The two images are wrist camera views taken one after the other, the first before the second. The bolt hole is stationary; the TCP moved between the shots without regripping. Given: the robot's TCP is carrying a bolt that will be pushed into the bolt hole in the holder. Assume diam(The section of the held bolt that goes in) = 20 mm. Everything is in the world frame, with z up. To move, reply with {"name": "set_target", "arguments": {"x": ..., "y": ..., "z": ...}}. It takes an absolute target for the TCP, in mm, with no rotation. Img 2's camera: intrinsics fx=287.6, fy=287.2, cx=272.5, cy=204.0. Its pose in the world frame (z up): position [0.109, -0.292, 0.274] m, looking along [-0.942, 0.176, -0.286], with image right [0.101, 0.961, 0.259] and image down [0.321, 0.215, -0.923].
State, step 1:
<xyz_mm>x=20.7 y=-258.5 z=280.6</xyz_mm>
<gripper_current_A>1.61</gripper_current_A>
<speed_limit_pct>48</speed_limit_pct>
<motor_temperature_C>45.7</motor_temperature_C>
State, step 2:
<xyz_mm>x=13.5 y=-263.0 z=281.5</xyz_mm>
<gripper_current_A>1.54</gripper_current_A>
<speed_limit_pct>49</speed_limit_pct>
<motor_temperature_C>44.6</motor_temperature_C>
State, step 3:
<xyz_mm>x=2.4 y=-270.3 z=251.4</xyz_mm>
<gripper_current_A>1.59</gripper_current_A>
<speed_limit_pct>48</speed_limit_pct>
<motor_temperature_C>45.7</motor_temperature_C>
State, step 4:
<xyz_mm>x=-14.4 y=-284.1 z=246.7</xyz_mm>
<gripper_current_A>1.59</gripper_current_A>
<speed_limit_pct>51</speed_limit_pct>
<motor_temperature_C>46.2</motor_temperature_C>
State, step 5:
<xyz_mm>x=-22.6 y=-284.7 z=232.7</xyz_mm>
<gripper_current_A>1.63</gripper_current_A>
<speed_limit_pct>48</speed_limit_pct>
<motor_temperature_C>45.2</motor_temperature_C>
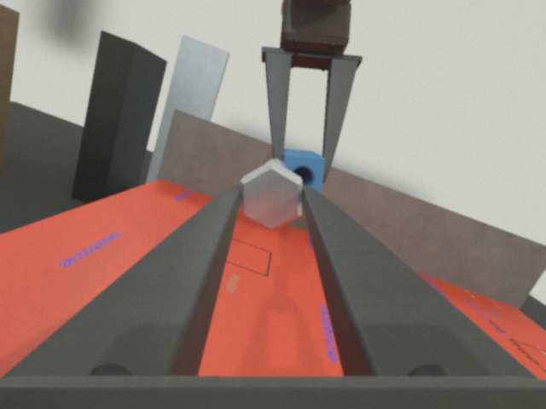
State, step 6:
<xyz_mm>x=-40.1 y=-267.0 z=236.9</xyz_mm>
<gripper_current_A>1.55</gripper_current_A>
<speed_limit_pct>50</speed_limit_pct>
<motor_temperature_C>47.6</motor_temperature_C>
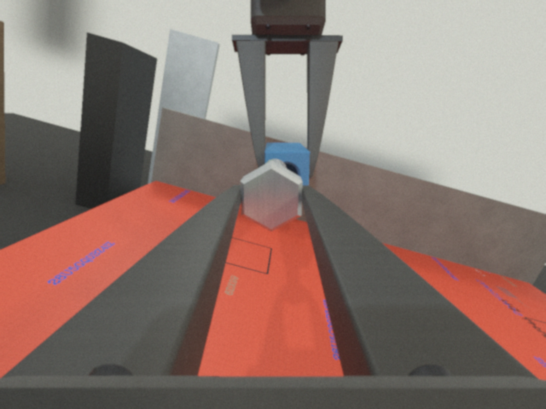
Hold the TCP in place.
{"name": "set_target", "arguments": {"x": -40.1, "y": -267.0, "z": 236.9}}
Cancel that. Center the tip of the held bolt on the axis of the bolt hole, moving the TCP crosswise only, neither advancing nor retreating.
{"name": "set_target", "arguments": {"x": -38.9, "y": -255.8, "z": 233.6}}
